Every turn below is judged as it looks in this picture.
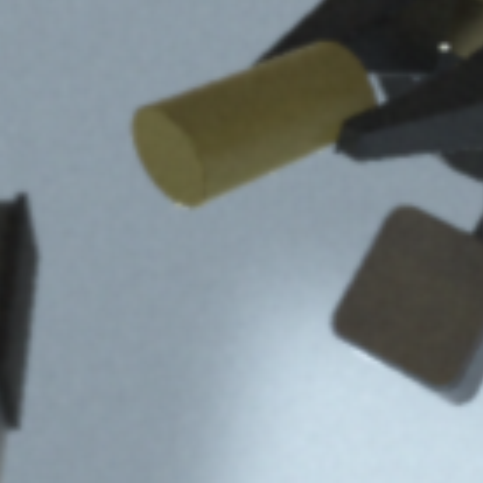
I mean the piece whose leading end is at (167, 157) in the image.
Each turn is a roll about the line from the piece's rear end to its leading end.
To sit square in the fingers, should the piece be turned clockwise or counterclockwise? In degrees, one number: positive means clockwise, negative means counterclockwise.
-30
